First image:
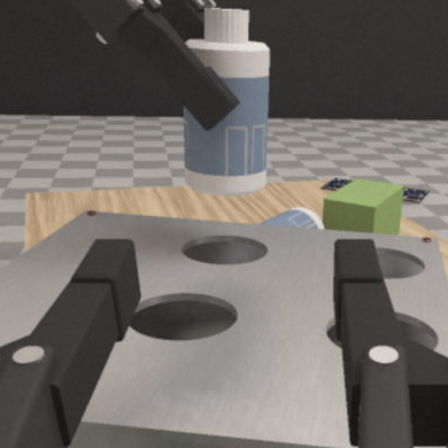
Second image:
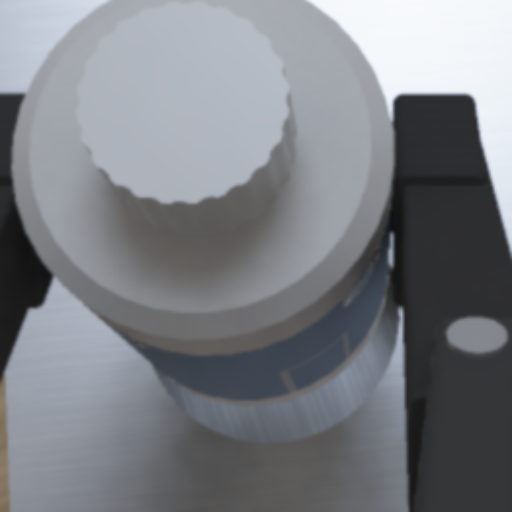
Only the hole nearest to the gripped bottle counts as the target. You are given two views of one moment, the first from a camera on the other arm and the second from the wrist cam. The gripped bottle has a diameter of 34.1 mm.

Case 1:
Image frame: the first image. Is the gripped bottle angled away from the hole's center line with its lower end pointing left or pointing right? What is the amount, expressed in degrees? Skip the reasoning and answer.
Right, 0.1 degrees
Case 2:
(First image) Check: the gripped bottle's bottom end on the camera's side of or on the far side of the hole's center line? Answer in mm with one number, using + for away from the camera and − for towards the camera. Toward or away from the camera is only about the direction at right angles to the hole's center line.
0
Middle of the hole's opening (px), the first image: (224, 249)
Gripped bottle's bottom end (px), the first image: (225, 186)
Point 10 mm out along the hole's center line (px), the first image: (225, 227)
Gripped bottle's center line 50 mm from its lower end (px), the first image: (226, 64)
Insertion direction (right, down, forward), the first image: [-0.05, 0.93, 0.37]
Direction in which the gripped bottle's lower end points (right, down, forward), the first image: [-0.05, 0.93, 0.37]
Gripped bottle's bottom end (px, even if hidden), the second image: (255, 273)
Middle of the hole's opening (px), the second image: (271, 311)
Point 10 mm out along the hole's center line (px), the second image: (266, 299)
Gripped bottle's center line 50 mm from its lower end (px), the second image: (211, 168)
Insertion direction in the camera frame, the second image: [0.00, 0.27, 0.96]
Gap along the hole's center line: 28 mm
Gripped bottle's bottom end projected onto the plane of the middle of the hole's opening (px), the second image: (271, 311)
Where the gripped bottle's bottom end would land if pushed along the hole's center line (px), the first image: (225, 249)
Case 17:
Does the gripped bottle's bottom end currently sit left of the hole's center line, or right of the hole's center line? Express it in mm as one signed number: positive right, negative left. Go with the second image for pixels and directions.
0
